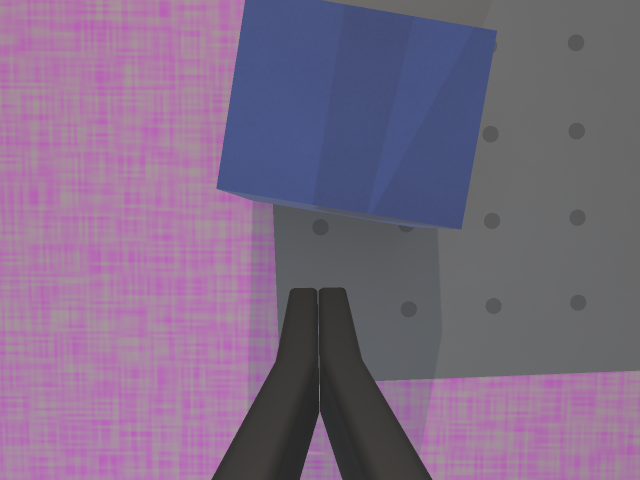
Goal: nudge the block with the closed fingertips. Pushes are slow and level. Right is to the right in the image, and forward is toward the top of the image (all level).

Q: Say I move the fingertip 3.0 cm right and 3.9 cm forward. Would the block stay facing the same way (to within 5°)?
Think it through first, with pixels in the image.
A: The push goes from [318, 317] to [419, 186].
In the image, it goes mostly up.
The center of mass is at [347, 134]. Projected to the push's height, it's at [349, 127].
The push's line passes right of the center of mass.
Pushing up, right of the center of mass, turns it counterclockwise.
Answer: No.

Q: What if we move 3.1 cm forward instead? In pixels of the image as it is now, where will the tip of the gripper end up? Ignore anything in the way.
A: [318, 214]

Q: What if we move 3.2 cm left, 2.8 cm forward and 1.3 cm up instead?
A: [195, 224]
